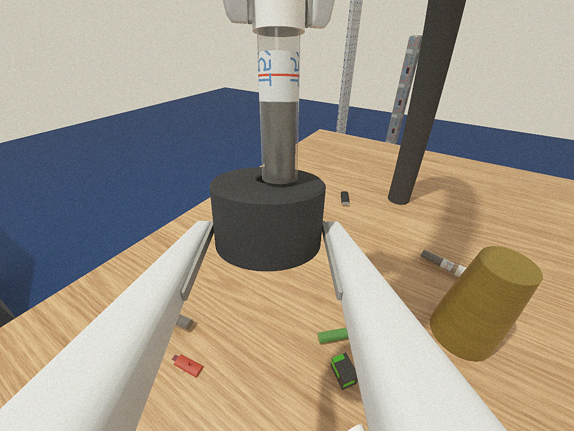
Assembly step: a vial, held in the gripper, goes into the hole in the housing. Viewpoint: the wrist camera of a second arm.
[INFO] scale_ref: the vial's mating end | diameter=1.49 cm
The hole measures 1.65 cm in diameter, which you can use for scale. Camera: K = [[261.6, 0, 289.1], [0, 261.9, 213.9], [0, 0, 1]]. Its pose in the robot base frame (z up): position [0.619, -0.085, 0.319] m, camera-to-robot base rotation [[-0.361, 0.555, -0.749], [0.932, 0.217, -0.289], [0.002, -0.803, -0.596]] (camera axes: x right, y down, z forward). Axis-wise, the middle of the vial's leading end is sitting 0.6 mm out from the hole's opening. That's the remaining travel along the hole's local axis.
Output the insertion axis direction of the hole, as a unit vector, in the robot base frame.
[0.21, 0.05, -0.98]

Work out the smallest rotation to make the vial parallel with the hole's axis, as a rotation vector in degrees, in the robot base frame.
[-1, -1, 0]

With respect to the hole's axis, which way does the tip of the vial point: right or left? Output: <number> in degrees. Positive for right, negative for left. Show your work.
Tip at (279, 180)
50 mm back along its center line: (278, 41)
If it were straight, that would be at (282, 42)
The difference has a component of 3.5 px left
At about 2.88 px/mm, that's 3.5 / 2.88 = 1.2 mm
Its tail end leans asin(1.2 / 50) = 1° that way, so its tip points right
=> 1

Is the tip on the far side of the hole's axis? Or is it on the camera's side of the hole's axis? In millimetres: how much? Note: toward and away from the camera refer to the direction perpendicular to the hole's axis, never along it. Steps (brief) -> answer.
Tip at (279, 180), hole at (274, 178)
Gap along the axis ≈ 0.6 mm
Pushed straight in, it lands at (279, 182)
Its miss has a component of 3.9 px towards the camera
Scale that way ≈ 0.67 px/mm
Offset = 3.9 / 0.67 = 5.8 mm
=> camera's side, 5.8 mm

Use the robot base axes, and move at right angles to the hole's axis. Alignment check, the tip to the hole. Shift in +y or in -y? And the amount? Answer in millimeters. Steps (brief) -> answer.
Move right ≈ -2.3 mm, along [-0.39, 0.92, -0.04]
Move away from the camera ≈ 5.8 mm, along [-0.90, -0.39, -0.21]
y: -2.3 × 0.92 + 5.8 × -0.39 = -4.4 mm
=> -y, 4.4 mm

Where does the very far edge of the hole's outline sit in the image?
(274, 173)

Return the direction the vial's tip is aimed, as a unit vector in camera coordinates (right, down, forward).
[-0.01, 0.91, 0.42]

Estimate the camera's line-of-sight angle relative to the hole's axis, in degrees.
74 deg

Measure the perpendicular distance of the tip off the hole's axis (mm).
6.3 mm
